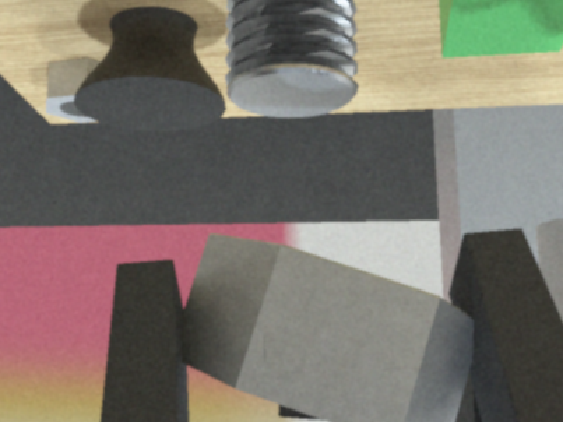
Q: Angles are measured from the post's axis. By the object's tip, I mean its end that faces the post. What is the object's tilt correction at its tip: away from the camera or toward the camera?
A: The tip needs 5° away from the camera.

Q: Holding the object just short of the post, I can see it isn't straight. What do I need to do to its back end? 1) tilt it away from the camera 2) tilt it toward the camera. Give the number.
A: 2

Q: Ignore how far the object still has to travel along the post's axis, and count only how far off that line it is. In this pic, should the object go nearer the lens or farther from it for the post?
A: Farther

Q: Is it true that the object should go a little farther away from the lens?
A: Yes

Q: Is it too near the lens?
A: Yes

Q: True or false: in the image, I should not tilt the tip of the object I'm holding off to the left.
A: False

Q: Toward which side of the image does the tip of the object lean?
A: Right

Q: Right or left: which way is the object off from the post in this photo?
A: It's off to the right.

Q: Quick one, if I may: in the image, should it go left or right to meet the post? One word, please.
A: left
